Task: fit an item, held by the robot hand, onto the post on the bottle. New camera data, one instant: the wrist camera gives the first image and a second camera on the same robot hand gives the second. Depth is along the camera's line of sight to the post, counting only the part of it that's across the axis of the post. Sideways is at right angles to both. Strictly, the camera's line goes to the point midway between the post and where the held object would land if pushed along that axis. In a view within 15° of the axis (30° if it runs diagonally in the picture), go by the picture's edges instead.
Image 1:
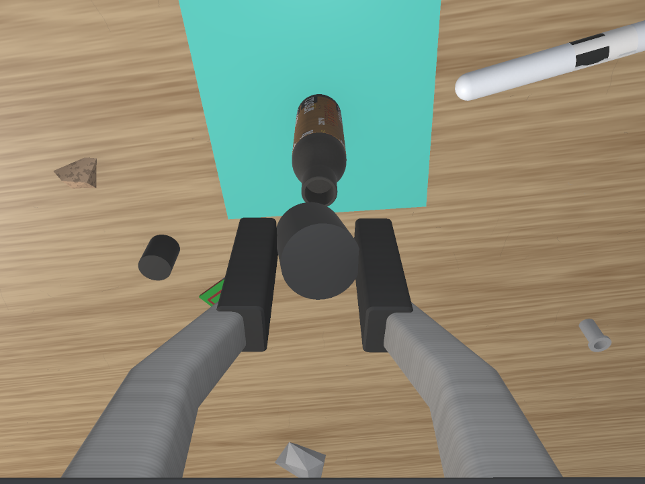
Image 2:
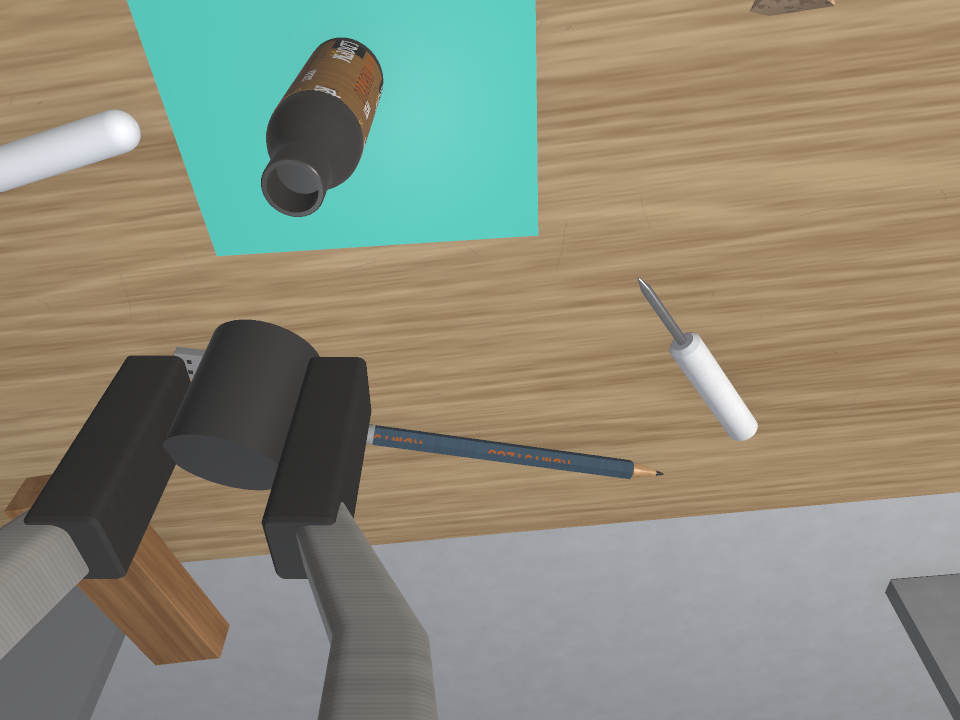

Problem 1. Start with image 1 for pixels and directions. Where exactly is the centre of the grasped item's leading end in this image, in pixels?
[309, 235]
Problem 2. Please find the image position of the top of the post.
[319, 192]
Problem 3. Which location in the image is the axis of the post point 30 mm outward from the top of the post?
[319, 241]
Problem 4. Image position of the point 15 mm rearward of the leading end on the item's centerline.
[317, 253]
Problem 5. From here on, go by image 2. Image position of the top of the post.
[292, 189]
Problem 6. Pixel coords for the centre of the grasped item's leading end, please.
[268, 352]
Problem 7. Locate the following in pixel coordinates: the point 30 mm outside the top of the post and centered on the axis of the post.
[257, 263]
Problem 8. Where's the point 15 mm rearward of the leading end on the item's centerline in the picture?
[238, 430]
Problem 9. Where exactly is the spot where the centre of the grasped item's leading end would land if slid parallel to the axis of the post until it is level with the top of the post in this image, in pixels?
[313, 233]
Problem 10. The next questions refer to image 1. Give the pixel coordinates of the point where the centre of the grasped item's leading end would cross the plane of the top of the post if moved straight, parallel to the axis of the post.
[311, 166]
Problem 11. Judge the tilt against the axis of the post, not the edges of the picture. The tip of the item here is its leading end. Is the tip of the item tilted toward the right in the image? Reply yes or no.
no
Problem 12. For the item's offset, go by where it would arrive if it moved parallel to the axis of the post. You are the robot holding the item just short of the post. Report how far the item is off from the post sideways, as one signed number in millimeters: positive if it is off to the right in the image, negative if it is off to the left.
-3.0 mm
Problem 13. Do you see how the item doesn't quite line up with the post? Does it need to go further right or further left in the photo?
It needs to go further right.
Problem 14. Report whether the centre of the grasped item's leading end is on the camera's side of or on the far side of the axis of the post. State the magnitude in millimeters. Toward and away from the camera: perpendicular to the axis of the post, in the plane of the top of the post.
10.3 mm to the camera's side
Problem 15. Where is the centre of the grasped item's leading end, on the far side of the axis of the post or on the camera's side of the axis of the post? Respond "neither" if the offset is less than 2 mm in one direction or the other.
Camera's side
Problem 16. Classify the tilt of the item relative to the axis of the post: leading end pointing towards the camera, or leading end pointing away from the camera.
Away
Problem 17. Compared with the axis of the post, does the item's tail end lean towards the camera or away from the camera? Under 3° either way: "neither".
Towards
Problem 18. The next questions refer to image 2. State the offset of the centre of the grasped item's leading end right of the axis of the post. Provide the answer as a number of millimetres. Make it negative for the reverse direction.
+7.4
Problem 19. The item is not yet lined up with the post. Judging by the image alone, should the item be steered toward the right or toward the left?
Toward the left
